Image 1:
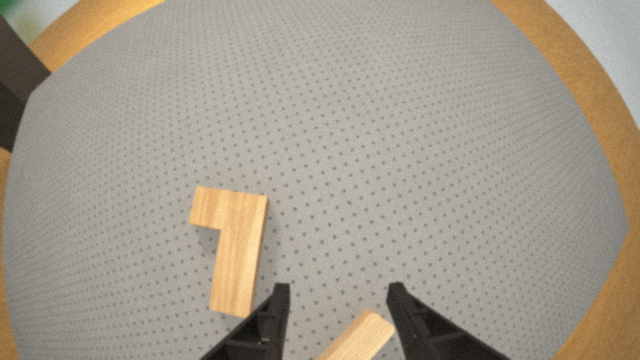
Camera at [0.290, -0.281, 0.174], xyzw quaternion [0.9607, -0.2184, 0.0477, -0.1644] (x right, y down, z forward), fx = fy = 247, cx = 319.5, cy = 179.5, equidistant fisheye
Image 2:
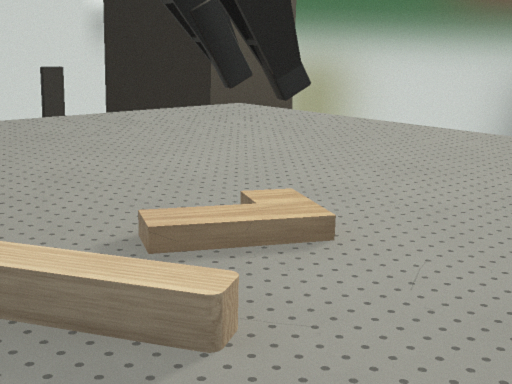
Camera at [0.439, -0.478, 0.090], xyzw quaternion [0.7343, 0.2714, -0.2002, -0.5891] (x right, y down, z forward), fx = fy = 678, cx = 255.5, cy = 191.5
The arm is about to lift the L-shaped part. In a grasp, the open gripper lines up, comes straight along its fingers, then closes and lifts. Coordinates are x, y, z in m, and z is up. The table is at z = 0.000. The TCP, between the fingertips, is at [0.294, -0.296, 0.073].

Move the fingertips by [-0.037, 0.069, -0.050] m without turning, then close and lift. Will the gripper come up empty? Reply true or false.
true

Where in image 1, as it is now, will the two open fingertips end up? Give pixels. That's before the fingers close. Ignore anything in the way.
[206, 207] and [261, 210]

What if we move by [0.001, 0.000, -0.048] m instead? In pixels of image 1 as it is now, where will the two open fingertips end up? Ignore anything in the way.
[300, 283] and [366, 283]

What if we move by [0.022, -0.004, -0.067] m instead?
[332, 273] and [389, 271]

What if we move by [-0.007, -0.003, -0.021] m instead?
[285, 299] and [365, 300]
